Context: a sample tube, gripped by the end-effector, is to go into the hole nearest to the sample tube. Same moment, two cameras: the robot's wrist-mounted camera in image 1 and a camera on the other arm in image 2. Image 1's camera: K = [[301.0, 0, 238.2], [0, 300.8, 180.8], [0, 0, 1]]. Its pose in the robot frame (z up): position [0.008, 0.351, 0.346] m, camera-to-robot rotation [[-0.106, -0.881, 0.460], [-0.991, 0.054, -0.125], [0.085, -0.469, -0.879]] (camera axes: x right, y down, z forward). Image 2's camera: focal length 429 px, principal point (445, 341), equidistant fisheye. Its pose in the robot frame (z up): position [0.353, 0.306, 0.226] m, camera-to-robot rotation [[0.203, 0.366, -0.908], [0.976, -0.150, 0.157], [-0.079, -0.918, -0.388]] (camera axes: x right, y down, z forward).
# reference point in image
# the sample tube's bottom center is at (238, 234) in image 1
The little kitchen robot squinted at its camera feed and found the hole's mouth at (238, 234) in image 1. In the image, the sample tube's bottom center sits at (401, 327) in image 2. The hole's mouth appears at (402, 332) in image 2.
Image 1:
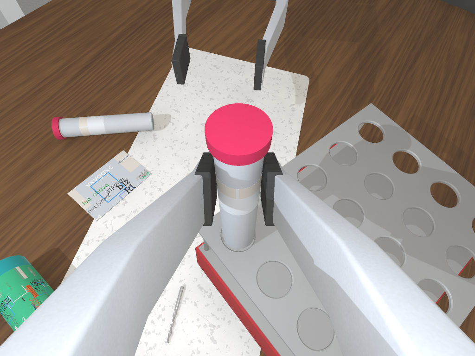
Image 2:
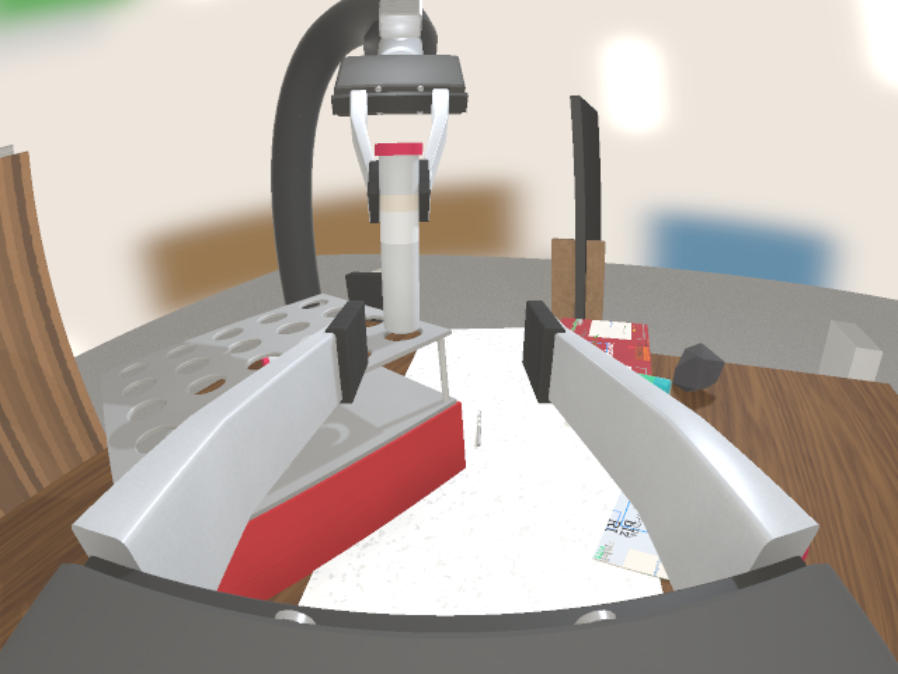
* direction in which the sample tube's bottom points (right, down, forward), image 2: [-0.01, 0.90, 0.43]
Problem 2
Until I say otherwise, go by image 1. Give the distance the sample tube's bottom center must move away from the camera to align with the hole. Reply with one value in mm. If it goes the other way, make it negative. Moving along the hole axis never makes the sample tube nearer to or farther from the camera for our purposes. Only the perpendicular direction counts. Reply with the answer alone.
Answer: 0.9
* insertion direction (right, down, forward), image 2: [0.08, 0.92, 0.39]
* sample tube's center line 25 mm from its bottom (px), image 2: (400, 292)
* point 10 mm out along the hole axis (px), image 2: (400, 319)
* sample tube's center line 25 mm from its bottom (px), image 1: (238, 220)
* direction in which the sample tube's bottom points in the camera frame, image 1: [0.00, 0.52, 0.85]
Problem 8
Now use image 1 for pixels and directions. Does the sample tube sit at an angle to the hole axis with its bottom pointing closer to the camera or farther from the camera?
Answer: closer
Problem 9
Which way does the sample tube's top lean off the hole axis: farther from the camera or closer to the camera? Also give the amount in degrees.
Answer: 2 degrees farther
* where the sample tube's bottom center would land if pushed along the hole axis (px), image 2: (402, 332)
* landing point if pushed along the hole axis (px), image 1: (238, 235)
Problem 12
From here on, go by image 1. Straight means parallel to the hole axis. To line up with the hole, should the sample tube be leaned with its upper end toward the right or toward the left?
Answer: Its upper end should be leaned toward the right.
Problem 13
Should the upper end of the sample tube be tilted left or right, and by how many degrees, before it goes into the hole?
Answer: Right, 6 degrees
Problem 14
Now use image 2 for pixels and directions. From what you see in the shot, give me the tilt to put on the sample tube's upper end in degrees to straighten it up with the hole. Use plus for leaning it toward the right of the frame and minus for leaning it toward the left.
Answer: -5°
